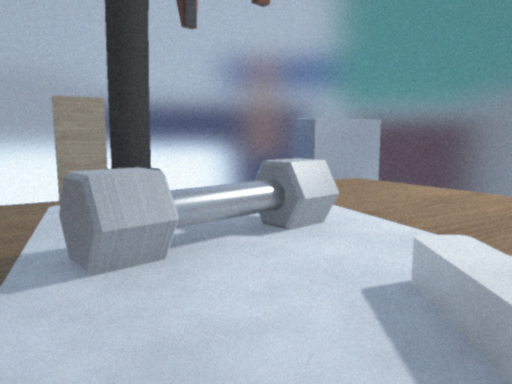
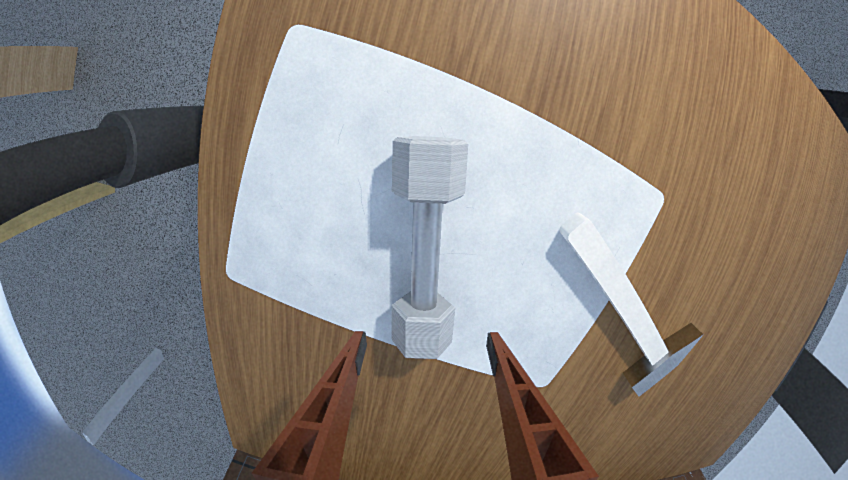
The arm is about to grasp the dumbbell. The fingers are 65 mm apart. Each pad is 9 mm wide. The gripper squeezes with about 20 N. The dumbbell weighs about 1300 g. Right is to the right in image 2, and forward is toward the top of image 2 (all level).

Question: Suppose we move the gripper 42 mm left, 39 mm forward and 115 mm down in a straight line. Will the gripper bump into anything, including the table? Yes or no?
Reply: Yes
